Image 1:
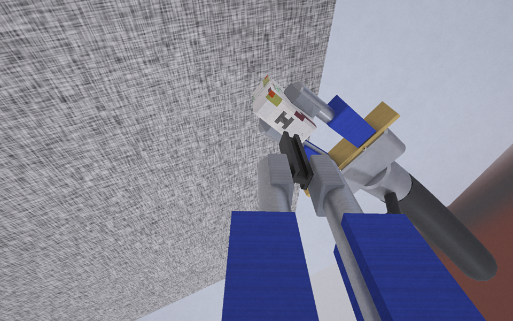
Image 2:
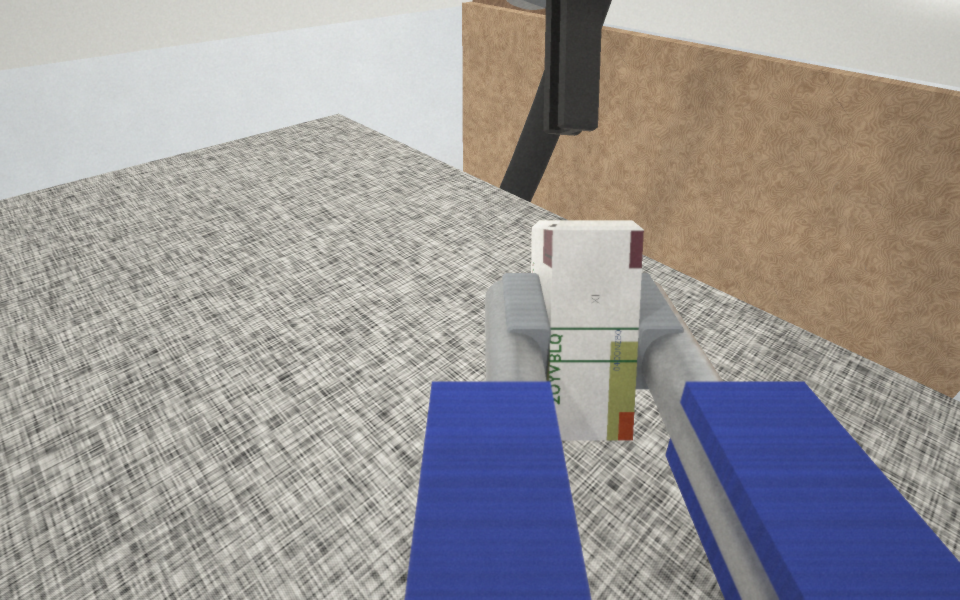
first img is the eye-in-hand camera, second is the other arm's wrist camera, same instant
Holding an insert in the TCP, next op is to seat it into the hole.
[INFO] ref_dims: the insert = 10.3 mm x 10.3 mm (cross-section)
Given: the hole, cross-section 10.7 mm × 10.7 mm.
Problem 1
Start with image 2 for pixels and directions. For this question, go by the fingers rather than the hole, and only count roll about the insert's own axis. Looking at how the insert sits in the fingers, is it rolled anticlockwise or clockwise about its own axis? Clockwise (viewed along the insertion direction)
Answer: Clockwise
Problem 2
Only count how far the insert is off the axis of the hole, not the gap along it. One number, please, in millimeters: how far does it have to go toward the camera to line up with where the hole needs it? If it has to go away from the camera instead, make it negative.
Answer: -3.6 mm
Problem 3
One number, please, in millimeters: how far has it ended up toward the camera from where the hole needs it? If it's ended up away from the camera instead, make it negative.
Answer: +3.6 mm
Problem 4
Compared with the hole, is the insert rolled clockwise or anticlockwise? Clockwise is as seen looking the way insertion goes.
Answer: Anticlockwise
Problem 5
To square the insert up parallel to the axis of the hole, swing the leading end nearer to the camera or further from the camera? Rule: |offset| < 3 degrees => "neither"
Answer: neither
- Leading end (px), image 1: (288, 139)
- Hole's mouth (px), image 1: (284, 120)
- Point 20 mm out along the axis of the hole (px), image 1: (287, 131)
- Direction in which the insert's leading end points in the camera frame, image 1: [-0.02, -0.49, 0.87]
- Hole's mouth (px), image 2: (576, 220)
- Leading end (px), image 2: (570, 132)
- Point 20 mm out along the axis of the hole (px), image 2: (579, 146)
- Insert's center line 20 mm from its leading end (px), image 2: (572, 51)
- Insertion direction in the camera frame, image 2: [0.00, 0.99, 0.16]
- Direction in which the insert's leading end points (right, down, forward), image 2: [0.00, 0.99, 0.16]
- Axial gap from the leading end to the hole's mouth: 23.1 mm
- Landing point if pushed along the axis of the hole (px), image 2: (567, 220)
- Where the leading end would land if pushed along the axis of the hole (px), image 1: (284, 126)
